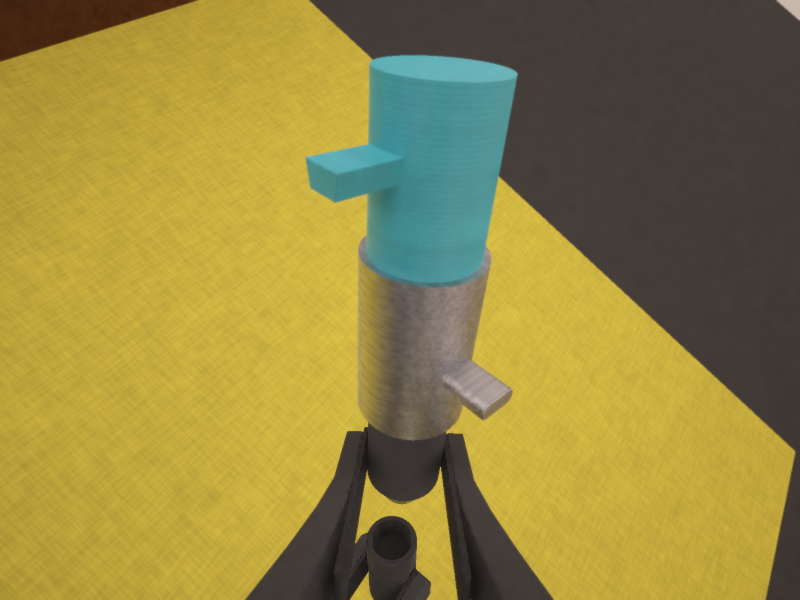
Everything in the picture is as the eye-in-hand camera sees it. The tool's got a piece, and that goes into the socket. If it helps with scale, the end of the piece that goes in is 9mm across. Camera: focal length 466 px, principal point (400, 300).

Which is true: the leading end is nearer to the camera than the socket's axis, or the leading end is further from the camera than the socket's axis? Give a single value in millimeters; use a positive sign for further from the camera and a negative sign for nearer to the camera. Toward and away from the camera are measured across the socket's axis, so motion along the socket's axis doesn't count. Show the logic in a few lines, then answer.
Leading end at (401, 486), socket at (391, 539)
Gap along the axis ≈ 18.8 mm
Pushed straight in, it lands at (400, 534)
Its miss has a component of 4.5 px further from the camera
Scale that way ≈ 4.31 px/mm
Offset = 4.5 / 4.31 = 1.0 mm
Answer: 1.0
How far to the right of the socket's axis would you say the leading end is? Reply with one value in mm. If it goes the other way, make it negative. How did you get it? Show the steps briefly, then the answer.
Leading end at (401, 486), socket at (391, 539)
Gap along the axis ≈ 18.8 mm
Pushed straight in, it lands at (400, 534)
Its miss has a component of 9.0 px to the right
Scale that way ≈ 4.35 px/mm
Offset = 9.0 / 4.35 = 2.1 mm
Answer: 2.1
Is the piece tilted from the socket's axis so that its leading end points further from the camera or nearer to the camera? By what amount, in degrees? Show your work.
Leading end at (401, 486)
50 mm back along its center line: (421, 286)
If it were straight, that would be at (403, 285)
The difference has a component of 0.4 px nearer to the camera
At about 3.78 px/mm, that's 0.4 / 3.78 = 0.1 mm
Its tail end leans asin(0.1 / 50) = 0° that way
Answer: 0°
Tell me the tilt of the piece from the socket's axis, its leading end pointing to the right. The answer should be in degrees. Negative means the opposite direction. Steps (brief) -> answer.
Leading end at (401, 486)
50 mm back along its center line: (421, 286)
If it were straight, that would be at (403, 285)
The difference has a component of 17.6 px to the right
At about 6.86 px/mm, that's 17.6 / 6.86 = 2.6 mm
Its tail end leans asin(2.6 / 50) = 3° that way, so its leading end points to the left
Answer: -3
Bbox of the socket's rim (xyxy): [371, 519, 411, 560]
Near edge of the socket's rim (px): (391, 560)
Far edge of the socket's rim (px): (391, 519)
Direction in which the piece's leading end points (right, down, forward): [-0.06, 0.82, 0.58]
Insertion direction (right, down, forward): [-0.01, 0.82, 0.58]
